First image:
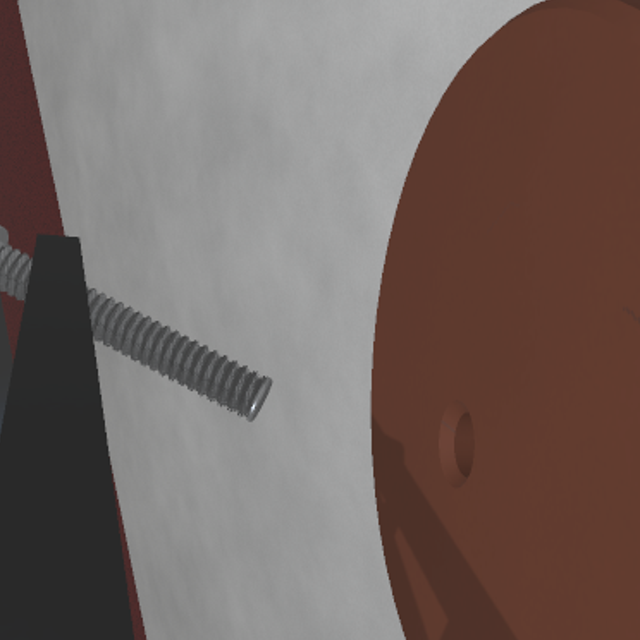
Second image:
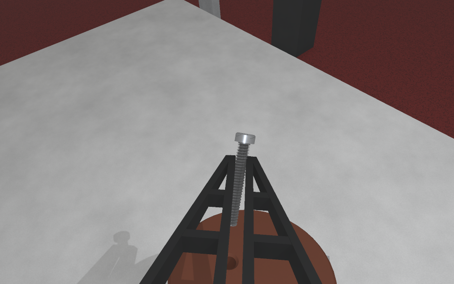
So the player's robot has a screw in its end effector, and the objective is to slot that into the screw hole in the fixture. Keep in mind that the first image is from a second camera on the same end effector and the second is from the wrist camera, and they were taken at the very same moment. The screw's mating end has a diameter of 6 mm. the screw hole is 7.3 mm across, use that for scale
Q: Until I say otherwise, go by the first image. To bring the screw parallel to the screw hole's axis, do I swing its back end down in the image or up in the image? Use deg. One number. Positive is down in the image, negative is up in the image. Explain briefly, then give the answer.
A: Tip at [262, 401]
30 mm back along its center line: [46, 289]
If it were straight, that would be at [7, 377]
The difference has a component of 95.6 px up in the image
At about 8.13 px/mm, that's 95.6 / 8.13 = 11.8 mm
Its back end leans asin(11.8 / 30) = 23° that way, so its tip points down in the image
So: 23
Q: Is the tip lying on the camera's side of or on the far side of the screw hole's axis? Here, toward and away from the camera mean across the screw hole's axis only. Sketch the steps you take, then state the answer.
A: The first image: tip at [262, 401], screw hole at [456, 443]
The second image: tip at [230, 224], screw hole at [228, 261]
Let g be the gap along the axis, d the offset away from the first image's camera, and s the offset downward in the first image
s ≈ -2.8 mm
In the first image it looks 20.9 mm out along the axis: 0.93 g + 0.38 d = 20.9
In the second image it looks 0.1 mm across the axis (right is positive): -0.63 d - 0.78 s = 0.1
Solving: g = 21.1 mm, d = 3.3 mm
So: far side
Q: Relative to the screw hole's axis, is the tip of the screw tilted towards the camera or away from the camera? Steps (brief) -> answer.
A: If it were straight, the screw would be seen about 77° from end-on
It's seen about 95° from end-on
Its back end leans 95 - 77 = 18° away from the camera, so its tip points towards the camera
So: towards
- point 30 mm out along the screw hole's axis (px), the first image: [189, 418]
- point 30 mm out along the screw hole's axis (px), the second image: [230, 217]
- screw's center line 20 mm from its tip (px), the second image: [237, 182]
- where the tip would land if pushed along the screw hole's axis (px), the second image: [229, 253]
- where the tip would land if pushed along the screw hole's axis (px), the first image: [445, 418]
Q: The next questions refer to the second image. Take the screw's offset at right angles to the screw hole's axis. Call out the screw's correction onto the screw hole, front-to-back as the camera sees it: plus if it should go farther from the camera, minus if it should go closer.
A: -4.3 mm
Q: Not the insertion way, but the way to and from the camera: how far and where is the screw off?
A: 4.3 mm too far from the camera
